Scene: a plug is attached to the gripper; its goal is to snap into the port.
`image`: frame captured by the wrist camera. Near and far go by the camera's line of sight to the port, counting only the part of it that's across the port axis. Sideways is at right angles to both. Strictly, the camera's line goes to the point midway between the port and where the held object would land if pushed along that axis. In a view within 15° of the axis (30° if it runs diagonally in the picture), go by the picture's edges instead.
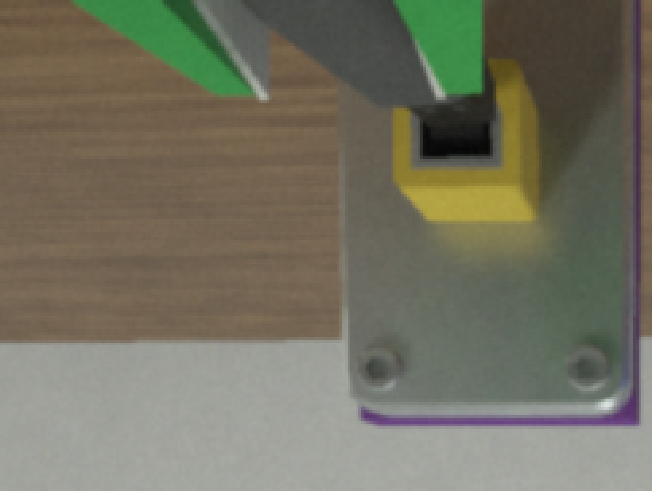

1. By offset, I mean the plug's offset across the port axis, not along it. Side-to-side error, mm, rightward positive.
2.6 mm

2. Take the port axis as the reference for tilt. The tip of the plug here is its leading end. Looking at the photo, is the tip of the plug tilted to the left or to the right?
To the right.

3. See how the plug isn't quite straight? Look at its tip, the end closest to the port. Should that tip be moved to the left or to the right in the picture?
Left

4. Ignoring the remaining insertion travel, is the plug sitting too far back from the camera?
Yes.

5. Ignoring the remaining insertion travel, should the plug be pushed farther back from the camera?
No.
